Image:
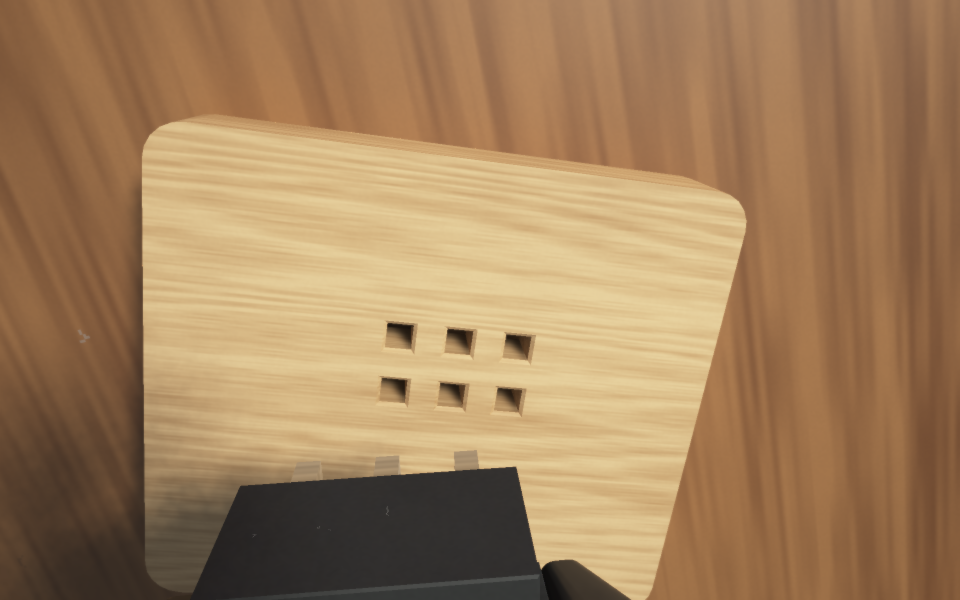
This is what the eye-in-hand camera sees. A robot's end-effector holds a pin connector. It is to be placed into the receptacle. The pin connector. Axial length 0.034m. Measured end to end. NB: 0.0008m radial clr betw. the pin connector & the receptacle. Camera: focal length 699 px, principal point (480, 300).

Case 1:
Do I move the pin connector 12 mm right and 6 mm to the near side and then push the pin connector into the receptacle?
No. Roll the pin connector 10 deg clockwise, as seen from its tail end. Then make that move, and guide it straight in.
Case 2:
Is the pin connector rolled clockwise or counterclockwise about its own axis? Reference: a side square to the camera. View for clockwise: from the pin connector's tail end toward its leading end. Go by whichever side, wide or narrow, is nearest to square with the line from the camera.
counterclockwise
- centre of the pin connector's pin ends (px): (391, 499)
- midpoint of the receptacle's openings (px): (455, 370)
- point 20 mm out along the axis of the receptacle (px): (462, 417)
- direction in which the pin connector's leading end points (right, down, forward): [-0.07, -0.32, 0.94]
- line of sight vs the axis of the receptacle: 25 deg
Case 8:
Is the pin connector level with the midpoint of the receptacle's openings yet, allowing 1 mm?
no
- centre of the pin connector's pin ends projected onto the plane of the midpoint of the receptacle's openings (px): (395, 398)
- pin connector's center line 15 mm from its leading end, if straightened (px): (388, 563)
